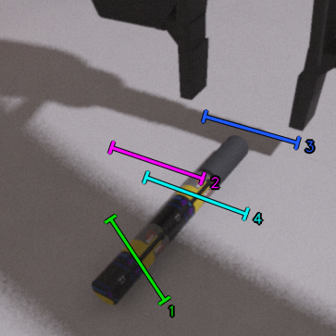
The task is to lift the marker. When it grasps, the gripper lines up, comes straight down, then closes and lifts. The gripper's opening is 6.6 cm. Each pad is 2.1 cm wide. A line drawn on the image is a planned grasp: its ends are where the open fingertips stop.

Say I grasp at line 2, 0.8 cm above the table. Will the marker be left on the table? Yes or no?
Yes
